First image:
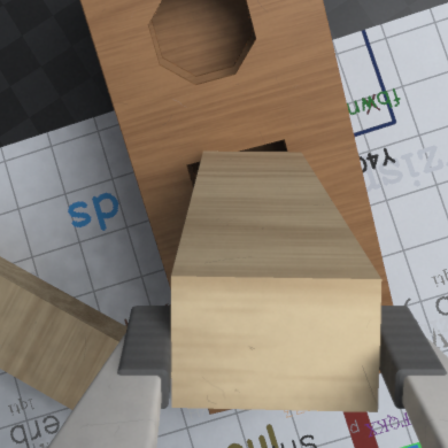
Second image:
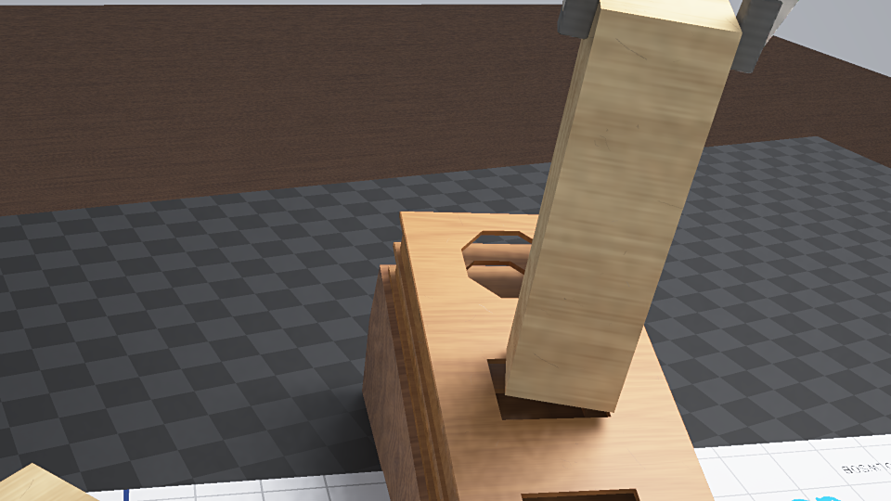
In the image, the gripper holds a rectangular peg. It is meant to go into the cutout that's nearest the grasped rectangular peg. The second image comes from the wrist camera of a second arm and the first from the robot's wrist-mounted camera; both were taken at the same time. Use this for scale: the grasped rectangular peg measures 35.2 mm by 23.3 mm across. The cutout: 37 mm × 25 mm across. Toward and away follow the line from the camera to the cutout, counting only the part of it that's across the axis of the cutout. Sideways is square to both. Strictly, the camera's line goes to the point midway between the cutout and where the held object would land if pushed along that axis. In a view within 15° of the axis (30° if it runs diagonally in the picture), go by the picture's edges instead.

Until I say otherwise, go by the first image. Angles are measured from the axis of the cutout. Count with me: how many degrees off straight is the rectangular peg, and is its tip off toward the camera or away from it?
8 degrees, away from the camera.
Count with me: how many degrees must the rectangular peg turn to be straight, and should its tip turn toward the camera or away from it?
8 degrees, toward the camera.
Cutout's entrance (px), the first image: [243, 183]
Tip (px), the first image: [251, 183]
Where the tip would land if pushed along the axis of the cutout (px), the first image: [251, 180]
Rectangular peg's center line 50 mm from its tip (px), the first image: [257, 220]
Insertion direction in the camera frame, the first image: [-0.01, -0.22, 0.97]
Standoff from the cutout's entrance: 3.5 mm
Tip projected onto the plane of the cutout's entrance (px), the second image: [556, 386]
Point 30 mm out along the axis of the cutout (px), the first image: [249, 215]
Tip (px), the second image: [558, 379]
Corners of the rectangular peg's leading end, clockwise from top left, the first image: [203, 151], [301, 152], [300, 215], [203, 214]
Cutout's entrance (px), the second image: [548, 387]
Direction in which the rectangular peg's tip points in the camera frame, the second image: [-0.15, 0.81, 0.57]
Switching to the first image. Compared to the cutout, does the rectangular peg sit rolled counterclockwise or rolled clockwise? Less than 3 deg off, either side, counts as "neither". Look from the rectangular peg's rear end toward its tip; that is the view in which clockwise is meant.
Clockwise
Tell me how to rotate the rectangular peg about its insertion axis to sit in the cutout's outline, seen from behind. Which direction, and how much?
Counterclockwise, 15 degrees
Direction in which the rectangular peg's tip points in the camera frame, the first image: [0.04, -0.09, 1.00]
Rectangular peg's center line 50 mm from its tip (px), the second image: [594, 255]
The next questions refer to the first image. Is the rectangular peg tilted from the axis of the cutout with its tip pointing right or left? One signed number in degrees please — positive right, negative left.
+1
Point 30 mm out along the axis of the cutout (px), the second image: [572, 326]
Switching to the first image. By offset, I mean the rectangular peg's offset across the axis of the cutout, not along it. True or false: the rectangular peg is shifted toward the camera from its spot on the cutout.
True
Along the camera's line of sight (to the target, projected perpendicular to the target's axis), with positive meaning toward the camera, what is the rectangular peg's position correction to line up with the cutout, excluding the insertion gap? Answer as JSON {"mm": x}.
{"mm": -0.8}
